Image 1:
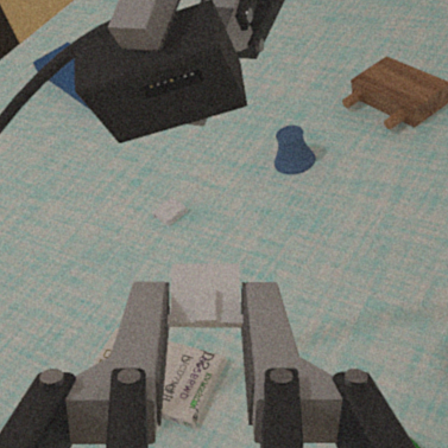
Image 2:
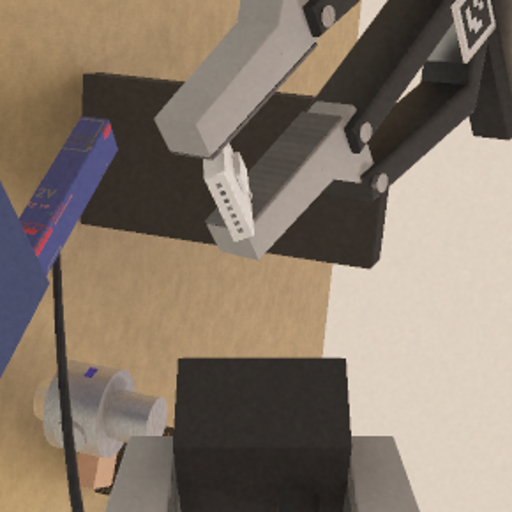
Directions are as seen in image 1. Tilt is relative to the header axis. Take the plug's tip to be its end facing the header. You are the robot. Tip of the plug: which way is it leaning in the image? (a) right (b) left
a
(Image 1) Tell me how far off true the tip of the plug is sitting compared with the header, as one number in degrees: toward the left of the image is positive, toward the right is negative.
-6°
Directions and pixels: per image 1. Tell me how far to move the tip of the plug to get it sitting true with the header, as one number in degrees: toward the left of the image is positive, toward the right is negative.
6°
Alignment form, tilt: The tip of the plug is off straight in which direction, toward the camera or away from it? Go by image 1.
The tip is off straight by 6° toward the camera.
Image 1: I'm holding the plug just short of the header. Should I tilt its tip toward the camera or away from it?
Away from the camera.
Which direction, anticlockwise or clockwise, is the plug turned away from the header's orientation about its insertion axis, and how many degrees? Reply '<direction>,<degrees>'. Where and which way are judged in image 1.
clockwise,20
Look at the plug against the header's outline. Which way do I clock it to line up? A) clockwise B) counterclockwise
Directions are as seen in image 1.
B
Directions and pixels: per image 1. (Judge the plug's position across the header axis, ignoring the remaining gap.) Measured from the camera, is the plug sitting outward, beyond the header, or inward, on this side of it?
Outward
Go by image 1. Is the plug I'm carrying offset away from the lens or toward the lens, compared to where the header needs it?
It's offset away from the lens.
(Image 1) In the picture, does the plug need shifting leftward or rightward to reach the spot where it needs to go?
It needs shifting leftward.
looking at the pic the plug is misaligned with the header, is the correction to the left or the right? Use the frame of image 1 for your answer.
to the left
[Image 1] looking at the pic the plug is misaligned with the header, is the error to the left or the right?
to the right
